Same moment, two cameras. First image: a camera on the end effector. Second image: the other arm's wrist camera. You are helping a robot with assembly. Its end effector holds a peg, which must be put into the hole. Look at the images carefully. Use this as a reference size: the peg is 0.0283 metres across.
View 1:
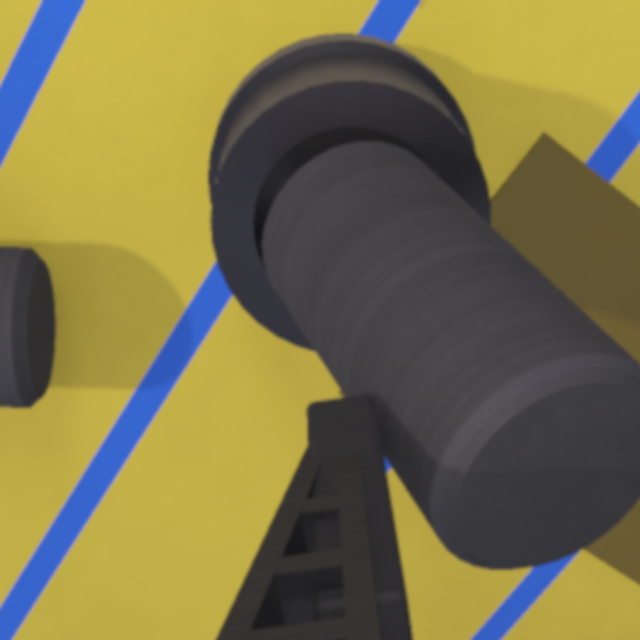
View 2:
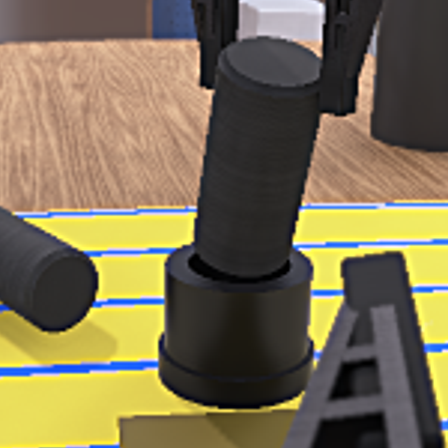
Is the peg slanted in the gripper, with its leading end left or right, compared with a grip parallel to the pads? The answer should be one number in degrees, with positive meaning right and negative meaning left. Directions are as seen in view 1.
-17
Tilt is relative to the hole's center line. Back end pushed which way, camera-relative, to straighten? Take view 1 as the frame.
Toward the camera.
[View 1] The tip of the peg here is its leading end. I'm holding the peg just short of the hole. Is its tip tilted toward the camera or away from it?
Toward the camera.
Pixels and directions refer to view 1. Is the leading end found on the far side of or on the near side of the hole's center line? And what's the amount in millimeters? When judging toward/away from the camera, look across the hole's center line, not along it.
0.9 mm to the near side
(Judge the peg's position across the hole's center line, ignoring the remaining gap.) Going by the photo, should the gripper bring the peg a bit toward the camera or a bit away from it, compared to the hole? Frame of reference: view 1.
A bit away from the camera, 0.9 mm.
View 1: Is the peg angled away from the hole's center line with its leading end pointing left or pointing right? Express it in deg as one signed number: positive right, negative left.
-16
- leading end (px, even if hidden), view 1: (349, 229)
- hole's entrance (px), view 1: (351, 226)
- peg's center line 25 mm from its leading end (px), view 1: (418, 311)
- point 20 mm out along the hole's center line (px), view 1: (359, 269)
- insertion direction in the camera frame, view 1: [-0.04, -0.47, 0.88]
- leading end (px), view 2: (240, 248)
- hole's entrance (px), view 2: (239, 263)
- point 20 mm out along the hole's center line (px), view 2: (241, 196)
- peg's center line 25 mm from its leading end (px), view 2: (253, 177)
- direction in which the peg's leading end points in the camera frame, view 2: [-0.20, 0.72, 0.66]
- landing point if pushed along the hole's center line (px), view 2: (240, 262)
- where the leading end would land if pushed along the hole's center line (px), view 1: (348, 220)
